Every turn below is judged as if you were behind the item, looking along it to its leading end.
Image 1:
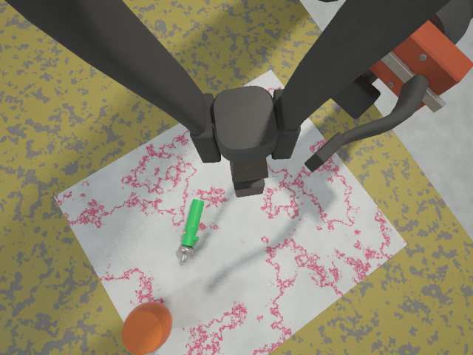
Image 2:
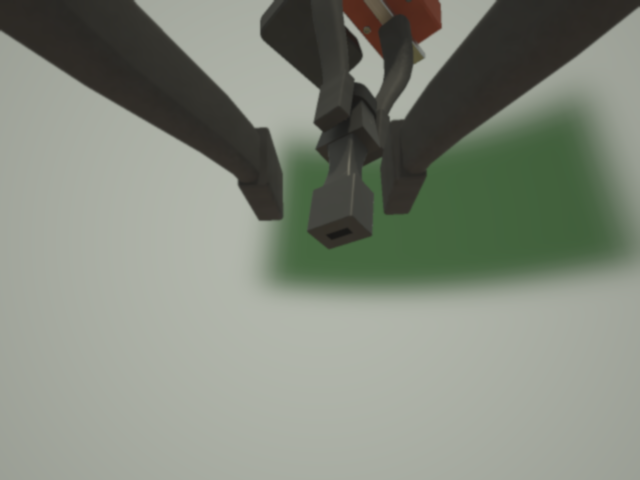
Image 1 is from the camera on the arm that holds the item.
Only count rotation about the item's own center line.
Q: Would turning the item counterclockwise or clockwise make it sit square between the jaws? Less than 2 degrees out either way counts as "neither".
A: Clockwise
